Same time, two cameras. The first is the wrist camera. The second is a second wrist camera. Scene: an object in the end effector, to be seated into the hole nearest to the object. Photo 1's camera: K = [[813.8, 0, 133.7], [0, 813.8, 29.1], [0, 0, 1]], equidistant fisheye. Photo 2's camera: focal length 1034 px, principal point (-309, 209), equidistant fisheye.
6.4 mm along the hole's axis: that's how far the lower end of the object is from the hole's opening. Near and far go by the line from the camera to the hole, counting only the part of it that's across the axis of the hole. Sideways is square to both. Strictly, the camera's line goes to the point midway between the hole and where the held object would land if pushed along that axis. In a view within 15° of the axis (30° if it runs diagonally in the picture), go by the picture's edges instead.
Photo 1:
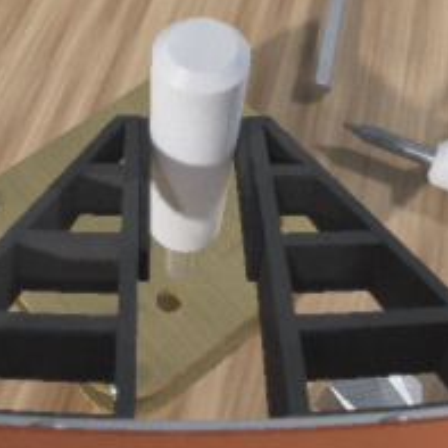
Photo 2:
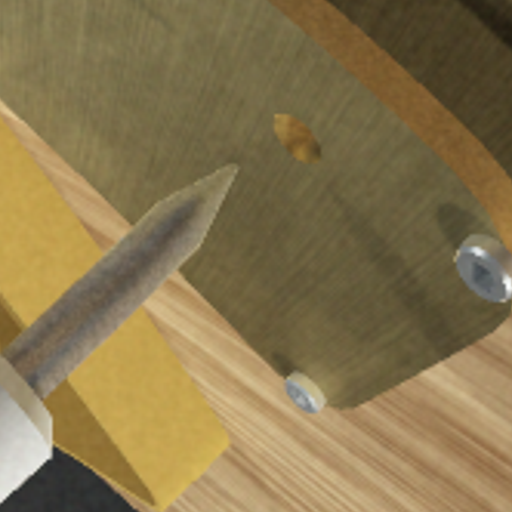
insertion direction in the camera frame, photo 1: [0.00, 0.65, 0.76]
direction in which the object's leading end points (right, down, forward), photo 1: [0.00, 0.65, 0.76]
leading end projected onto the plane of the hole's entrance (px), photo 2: (276, 122)
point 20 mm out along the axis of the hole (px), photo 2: (159, 283)
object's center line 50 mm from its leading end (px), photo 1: (190, 168)
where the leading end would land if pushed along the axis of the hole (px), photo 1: (176, 292)
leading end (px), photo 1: (177, 282)
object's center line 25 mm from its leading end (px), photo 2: (48, 350)
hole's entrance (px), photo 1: (169, 300)
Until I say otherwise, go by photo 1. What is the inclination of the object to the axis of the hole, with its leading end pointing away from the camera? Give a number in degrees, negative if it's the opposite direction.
0
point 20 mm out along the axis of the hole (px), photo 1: (172, 265)
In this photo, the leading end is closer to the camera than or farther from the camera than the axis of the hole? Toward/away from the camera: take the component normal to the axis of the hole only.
farther
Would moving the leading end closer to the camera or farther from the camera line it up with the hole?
closer
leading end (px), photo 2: (235, 165)
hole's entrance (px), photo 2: (296, 139)
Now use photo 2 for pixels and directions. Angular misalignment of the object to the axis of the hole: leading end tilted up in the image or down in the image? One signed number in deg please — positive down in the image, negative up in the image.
0
